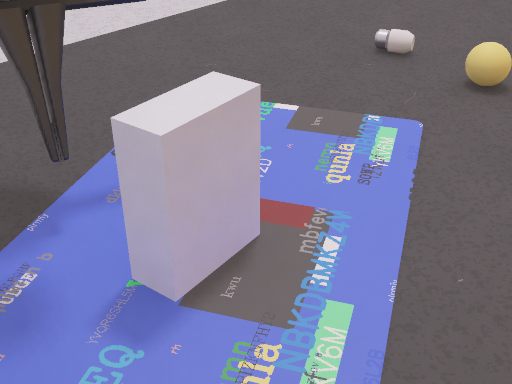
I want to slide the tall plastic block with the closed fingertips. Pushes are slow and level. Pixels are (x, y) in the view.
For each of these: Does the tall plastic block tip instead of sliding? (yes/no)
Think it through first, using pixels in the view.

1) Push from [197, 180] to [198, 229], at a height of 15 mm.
Center of mass: [194, 183]
The push is 15 mm up, and the edge of the base is 17 mm past the center of mass.
Tipping takes table friction over about 1.1, and most tables have less.
Answer: no
